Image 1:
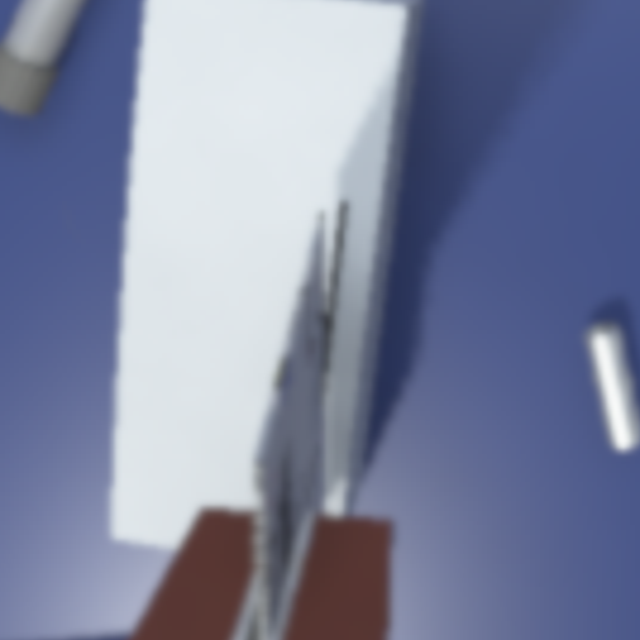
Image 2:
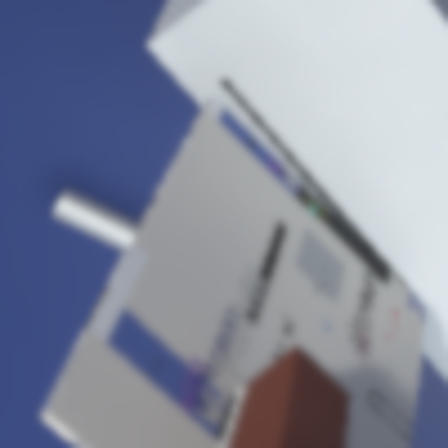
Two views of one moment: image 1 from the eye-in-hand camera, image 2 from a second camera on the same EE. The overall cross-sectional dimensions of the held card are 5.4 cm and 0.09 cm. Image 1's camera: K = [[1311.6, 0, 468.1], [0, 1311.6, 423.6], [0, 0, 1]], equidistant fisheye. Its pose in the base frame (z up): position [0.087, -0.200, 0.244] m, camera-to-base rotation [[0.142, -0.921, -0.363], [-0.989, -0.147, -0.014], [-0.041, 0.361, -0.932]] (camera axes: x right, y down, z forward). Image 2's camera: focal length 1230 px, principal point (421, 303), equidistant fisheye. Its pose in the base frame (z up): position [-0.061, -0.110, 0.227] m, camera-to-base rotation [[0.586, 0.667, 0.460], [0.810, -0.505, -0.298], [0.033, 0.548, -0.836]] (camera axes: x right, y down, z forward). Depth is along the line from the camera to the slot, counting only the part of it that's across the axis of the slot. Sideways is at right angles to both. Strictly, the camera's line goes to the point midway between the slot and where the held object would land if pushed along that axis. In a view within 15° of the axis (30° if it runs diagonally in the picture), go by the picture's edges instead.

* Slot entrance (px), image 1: (325, 360)
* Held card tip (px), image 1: (321, 368)
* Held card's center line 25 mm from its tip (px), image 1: (309, 435)
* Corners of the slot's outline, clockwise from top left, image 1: (338, 205), (347, 206), (314, 503), (305, 502)
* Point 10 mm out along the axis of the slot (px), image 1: (316, 380)
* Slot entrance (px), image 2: (322, 194)
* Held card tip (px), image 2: (321, 205)
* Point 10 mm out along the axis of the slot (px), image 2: (320, 222)
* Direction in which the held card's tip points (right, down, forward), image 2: [0.07, -0.54, 0.84]
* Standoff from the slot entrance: 4.2 mm
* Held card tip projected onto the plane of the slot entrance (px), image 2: (322, 194)
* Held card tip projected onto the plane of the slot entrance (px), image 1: (325, 360)

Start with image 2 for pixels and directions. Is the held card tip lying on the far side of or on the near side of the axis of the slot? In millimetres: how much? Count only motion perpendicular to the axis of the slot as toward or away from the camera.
0.1 mm to the far side

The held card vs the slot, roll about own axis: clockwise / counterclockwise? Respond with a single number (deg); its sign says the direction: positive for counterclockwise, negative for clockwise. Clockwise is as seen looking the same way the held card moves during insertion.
5

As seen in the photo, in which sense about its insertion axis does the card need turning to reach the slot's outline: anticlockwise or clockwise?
clockwise

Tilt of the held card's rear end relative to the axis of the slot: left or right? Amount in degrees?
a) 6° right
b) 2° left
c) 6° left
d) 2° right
c

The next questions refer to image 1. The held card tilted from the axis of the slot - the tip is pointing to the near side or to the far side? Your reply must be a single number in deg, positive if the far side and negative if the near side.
-2

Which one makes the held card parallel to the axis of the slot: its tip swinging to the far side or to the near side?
Far side
